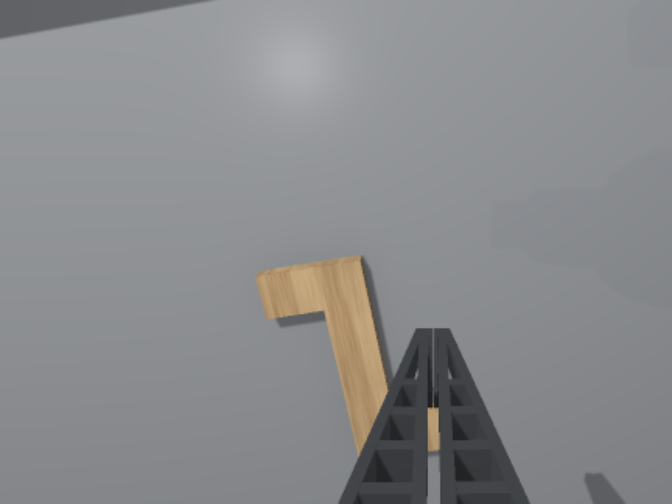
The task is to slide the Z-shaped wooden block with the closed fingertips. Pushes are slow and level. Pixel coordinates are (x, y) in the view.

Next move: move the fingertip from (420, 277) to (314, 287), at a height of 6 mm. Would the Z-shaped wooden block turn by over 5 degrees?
Yes
